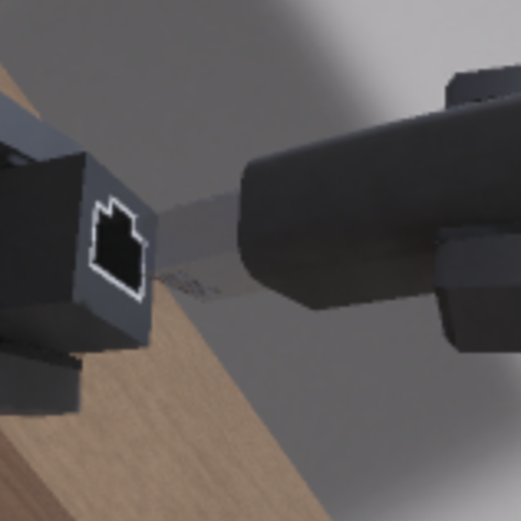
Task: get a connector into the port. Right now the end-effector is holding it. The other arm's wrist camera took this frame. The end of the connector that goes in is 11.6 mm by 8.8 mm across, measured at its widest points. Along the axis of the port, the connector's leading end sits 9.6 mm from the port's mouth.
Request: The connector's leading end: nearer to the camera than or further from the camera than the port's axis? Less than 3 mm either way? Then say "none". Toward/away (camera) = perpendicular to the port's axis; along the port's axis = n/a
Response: Nearer

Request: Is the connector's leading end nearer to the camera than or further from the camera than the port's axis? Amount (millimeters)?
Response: 5.3 mm nearer

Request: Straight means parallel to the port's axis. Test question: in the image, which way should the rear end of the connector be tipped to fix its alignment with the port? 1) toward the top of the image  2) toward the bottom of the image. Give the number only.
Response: 2

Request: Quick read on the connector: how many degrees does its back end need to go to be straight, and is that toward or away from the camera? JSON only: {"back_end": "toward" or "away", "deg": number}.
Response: {"back_end": "away", "deg": 15}

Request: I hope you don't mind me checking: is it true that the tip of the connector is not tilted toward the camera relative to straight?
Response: Yes

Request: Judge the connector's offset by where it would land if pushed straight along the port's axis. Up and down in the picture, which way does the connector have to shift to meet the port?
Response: Up

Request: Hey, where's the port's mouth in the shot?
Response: (119, 253)

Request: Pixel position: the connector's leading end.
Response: (174, 261)

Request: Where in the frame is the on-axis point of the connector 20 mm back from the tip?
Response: (324, 228)

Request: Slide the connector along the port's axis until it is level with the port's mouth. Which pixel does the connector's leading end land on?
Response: (100, 271)
